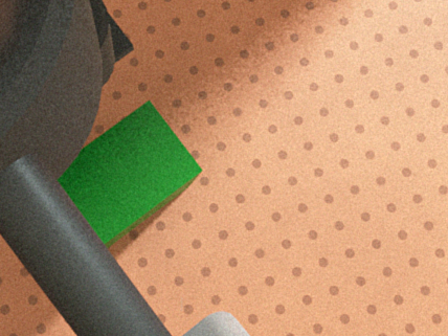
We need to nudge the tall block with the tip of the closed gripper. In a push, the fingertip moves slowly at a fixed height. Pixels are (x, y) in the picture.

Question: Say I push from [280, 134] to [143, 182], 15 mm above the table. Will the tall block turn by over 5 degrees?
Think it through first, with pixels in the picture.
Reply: In the picture, it goes mostly left.
The center of mass is at [122, 186]. Projected to the push's height, it's at [123, 190].
The push's line passes through the center of mass.
Pushing left, through the center of mass, slides it with almost no turn.
Answer: No
